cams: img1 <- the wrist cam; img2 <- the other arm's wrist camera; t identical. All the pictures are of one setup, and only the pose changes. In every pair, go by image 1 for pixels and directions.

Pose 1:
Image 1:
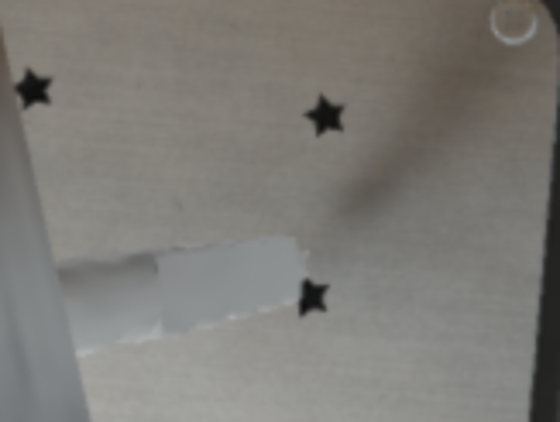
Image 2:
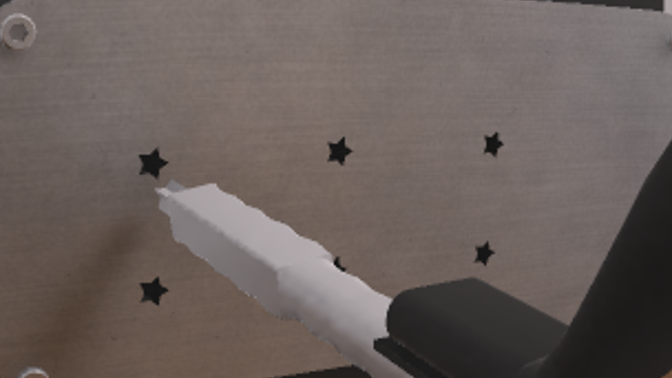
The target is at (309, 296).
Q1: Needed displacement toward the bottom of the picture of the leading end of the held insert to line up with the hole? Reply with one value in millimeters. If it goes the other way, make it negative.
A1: 3.9
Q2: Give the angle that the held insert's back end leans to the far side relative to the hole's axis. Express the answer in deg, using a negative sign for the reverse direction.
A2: 0
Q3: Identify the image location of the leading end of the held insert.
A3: (292, 265)

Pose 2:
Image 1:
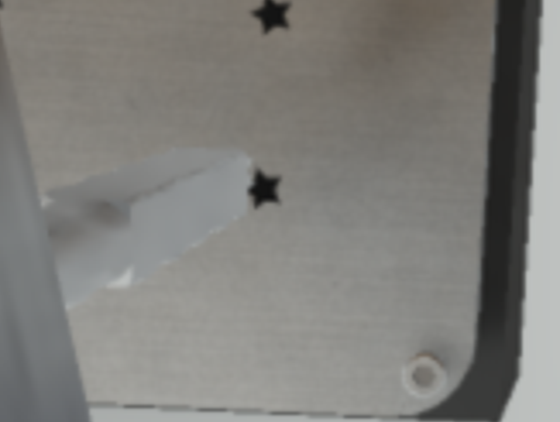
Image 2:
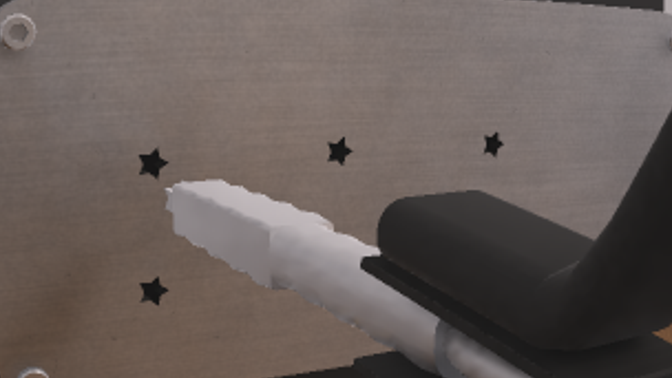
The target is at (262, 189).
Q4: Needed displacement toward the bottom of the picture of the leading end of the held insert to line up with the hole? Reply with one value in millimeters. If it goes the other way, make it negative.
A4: 2.3
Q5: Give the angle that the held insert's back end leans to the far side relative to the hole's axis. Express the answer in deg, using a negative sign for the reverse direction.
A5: -3
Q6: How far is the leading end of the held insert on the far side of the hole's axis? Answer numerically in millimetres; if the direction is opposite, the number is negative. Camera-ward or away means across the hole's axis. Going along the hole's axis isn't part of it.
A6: -0.7
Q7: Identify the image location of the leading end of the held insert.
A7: (234, 170)

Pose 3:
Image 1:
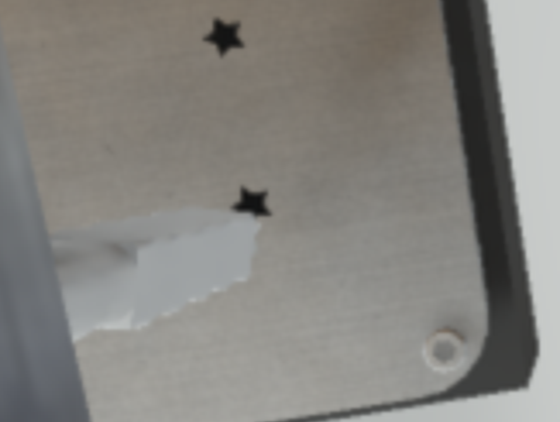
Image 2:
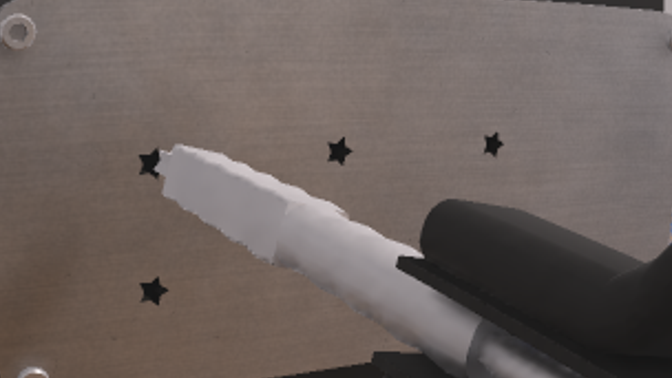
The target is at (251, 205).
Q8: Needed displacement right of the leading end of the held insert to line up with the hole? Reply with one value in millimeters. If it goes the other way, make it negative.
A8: -3.2
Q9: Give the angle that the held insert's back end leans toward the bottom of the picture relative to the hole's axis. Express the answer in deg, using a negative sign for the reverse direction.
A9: 1
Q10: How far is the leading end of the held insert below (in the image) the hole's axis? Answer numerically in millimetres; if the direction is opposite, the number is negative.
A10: 3.0
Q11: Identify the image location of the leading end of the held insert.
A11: (241, 236)

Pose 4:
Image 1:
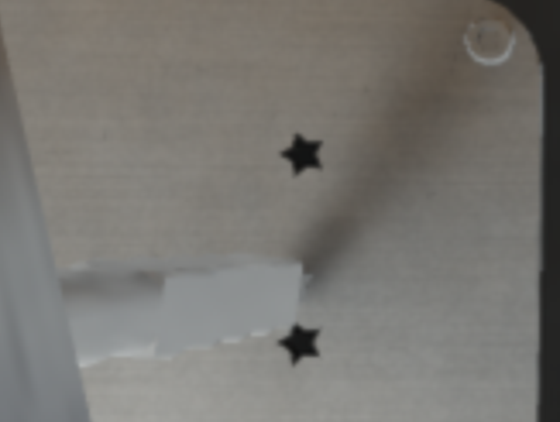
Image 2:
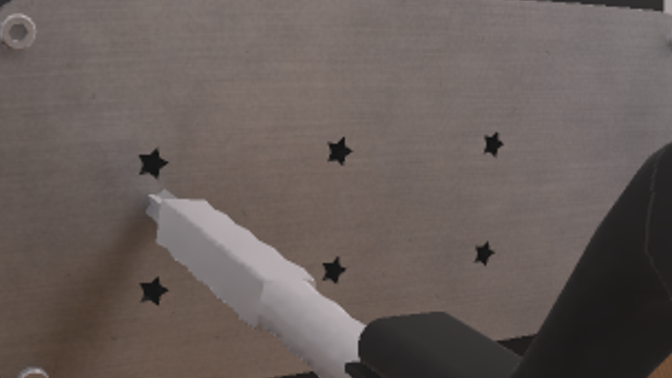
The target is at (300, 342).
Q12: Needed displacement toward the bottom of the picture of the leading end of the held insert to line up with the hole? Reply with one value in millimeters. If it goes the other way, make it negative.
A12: 6.2
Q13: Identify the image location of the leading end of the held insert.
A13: (292, 286)

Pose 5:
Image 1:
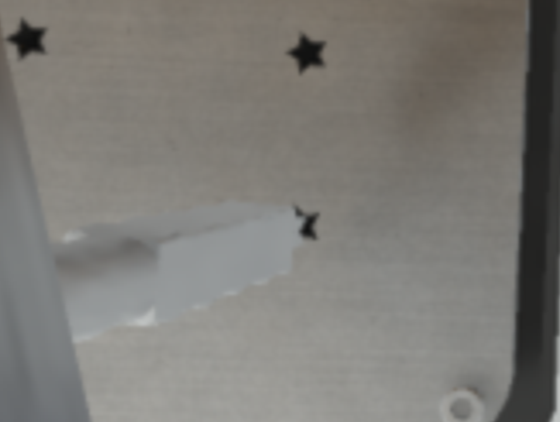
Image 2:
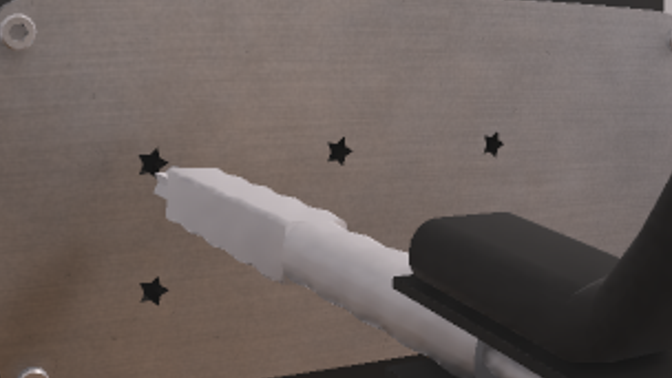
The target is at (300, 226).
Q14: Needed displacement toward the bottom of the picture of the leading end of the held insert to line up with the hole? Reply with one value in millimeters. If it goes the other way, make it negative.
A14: -0.2
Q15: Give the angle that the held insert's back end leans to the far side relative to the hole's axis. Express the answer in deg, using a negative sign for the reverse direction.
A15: 0
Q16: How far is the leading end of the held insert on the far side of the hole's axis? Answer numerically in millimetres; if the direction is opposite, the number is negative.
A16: -2.0
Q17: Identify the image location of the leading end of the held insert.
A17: (286, 229)

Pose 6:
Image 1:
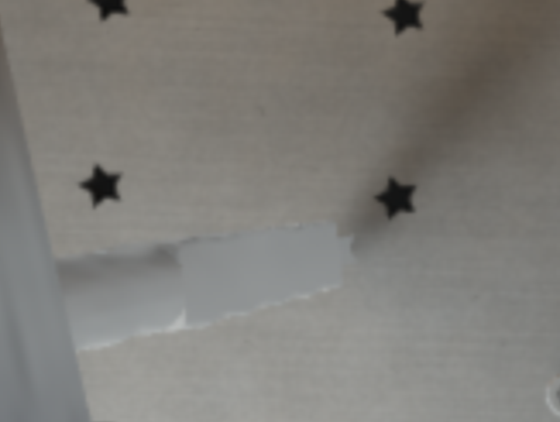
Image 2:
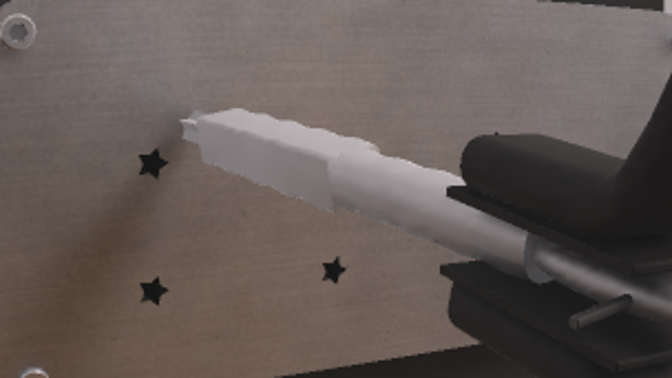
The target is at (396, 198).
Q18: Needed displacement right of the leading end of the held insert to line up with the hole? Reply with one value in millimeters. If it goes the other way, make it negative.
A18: 5.8
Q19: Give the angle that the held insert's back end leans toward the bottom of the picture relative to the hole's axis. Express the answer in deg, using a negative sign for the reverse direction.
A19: 1
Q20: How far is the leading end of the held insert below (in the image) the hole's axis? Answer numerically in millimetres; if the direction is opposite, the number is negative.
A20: 5.8
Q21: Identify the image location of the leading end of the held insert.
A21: (338, 250)
